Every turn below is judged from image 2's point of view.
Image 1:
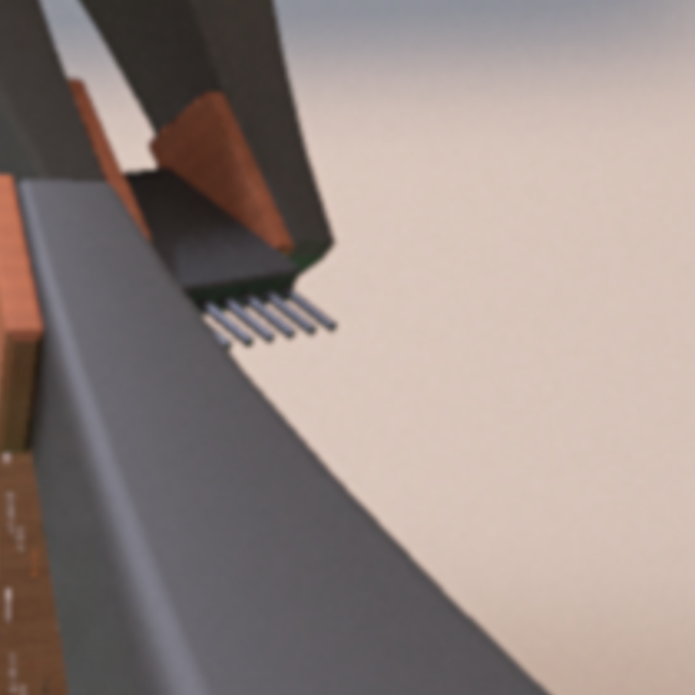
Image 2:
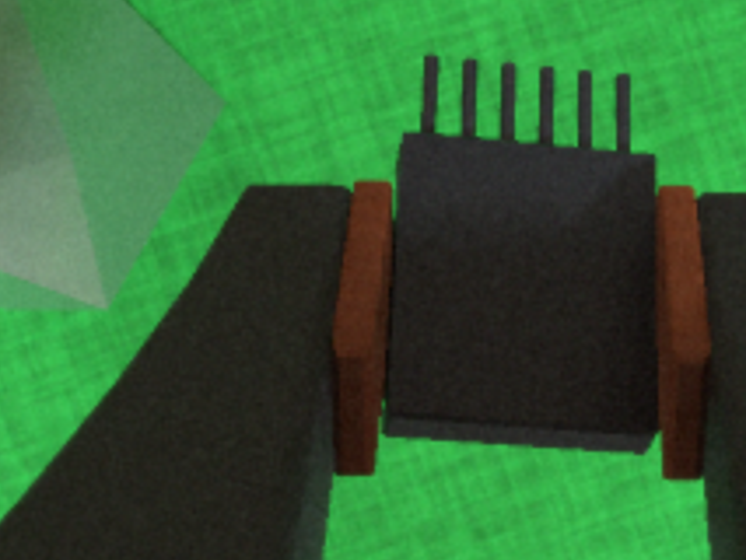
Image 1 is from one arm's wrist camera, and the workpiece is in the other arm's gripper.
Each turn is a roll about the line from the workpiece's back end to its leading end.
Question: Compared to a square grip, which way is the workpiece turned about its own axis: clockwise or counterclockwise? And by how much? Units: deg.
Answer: Clockwise, 9°
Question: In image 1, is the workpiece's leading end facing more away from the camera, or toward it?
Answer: Toward
